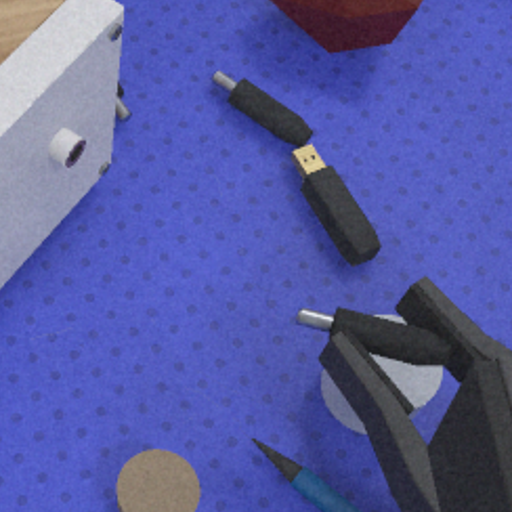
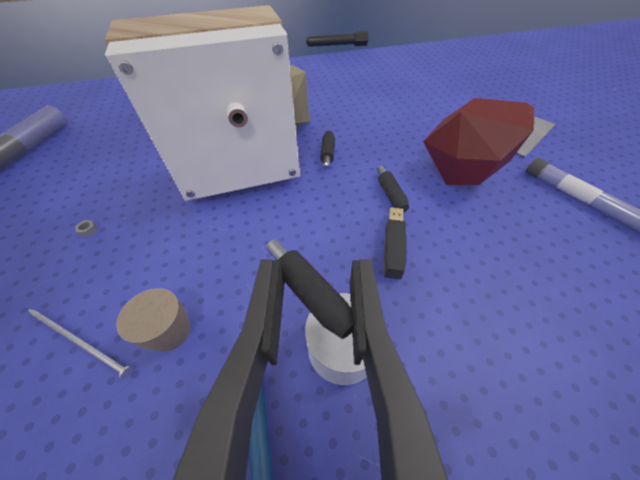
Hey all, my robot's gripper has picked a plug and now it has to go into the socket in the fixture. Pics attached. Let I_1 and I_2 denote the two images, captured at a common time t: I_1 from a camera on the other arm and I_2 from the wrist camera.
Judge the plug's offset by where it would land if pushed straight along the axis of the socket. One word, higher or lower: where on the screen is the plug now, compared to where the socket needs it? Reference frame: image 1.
lower

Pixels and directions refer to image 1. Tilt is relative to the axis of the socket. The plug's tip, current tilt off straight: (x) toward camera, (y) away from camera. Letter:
x

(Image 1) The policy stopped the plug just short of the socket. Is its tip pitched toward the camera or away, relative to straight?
Its tip is pitched toward the camera.

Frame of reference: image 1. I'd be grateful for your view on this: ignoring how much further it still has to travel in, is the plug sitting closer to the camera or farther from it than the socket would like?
farther

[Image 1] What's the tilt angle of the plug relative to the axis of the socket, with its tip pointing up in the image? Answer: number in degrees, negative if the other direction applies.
-19

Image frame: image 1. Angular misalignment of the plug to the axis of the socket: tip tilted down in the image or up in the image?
Down
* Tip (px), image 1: (297, 315)
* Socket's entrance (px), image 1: (75, 153)
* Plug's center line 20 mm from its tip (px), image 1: (363, 332)
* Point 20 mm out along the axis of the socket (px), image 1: (127, 187)
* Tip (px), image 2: (271, 244)
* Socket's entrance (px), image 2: (238, 118)
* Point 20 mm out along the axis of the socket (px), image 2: (243, 138)
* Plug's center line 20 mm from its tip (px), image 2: (302, 277)
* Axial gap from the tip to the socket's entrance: 84.5 mm
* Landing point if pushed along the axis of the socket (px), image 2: (239, 130)
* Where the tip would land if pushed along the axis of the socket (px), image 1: (73, 167)
